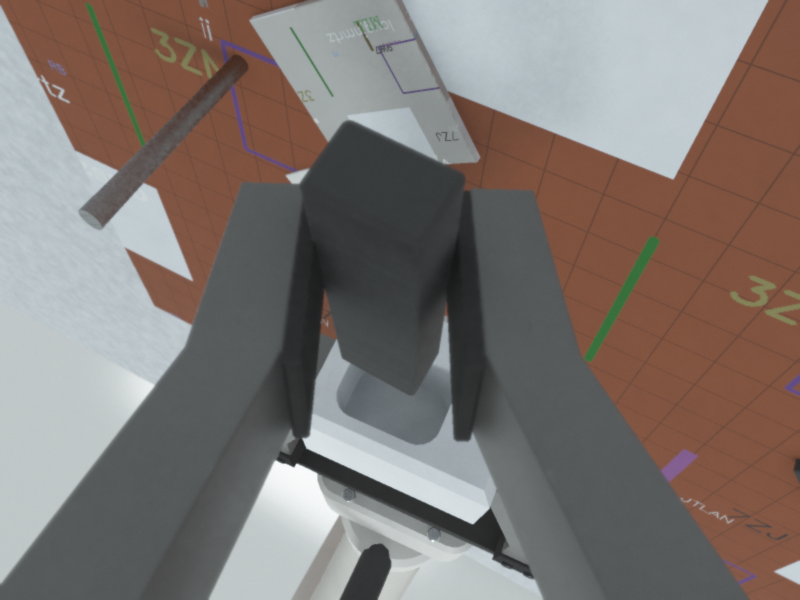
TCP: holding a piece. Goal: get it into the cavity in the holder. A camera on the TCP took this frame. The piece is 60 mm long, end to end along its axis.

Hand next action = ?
Twist the piece 6 degrees counterclockwise, as seen from its tail end. Then slide it straight in.
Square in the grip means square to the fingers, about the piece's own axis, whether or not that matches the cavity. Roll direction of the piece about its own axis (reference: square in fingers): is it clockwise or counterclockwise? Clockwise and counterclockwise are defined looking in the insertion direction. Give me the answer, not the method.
Clockwise
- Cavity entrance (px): (396,390)
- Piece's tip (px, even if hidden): (390,354)
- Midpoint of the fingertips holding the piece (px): (387,229)
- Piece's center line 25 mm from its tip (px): (387,302)
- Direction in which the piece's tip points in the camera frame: [0.00, 0.38, 0.92]
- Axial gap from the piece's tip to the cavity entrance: 23.7 mm
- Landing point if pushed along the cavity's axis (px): (388,391)
